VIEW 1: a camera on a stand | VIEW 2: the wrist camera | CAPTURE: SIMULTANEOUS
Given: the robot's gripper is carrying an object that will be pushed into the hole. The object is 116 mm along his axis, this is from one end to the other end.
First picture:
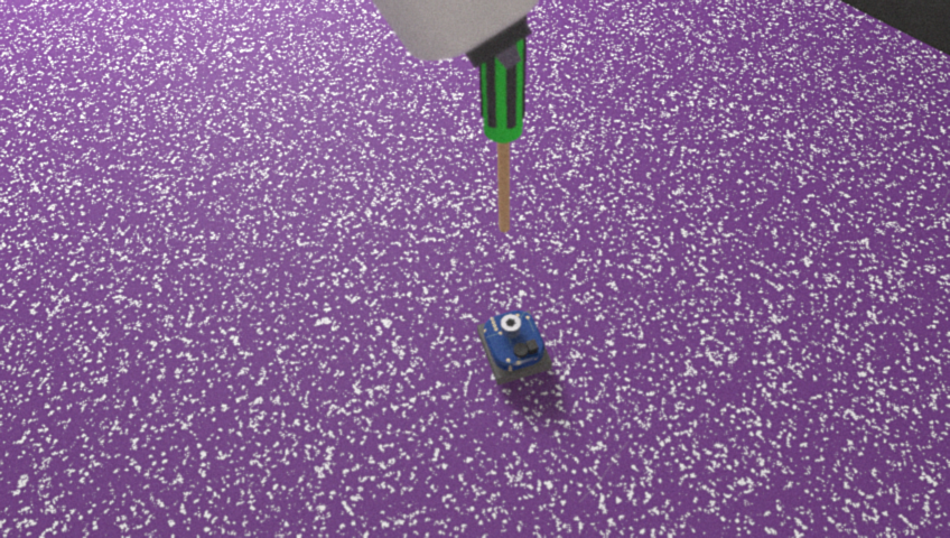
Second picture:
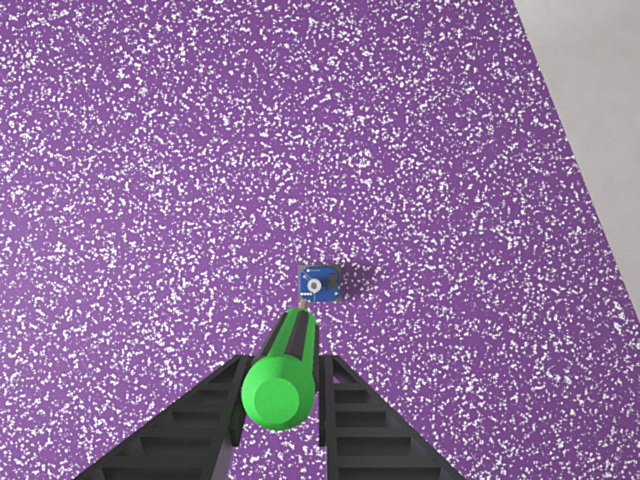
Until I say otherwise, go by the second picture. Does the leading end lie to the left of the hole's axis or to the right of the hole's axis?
Left
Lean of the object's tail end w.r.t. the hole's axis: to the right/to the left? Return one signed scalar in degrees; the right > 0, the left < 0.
0
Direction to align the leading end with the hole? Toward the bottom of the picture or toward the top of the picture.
Up
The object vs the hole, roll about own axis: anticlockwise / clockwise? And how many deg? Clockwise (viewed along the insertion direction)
Can't tell exactly from this view: somewhere between 21 deg clockwise and 11 deg anticlockwise. I'd look again from closer, or from another side.
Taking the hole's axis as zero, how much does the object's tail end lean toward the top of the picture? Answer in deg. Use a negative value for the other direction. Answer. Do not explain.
0
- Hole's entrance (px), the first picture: (510, 322)
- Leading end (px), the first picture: (504, 229)
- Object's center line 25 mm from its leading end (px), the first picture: (503, 189)
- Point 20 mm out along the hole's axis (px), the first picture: (510, 299)
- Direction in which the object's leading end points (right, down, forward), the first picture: [0.03, 0.62, 0.78]
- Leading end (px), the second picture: (304, 302)
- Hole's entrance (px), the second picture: (314, 285)
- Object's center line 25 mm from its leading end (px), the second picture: (302, 311)
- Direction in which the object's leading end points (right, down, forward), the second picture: [0.00, 0.03, 1.00]
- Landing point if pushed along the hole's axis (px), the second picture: (308, 287)
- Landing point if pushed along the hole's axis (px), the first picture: (505, 317)
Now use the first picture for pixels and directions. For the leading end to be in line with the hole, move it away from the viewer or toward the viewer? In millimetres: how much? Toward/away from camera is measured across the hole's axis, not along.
3.4 mm toward
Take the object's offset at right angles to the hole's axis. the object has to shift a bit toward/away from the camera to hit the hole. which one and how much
toward, 3.4 mm
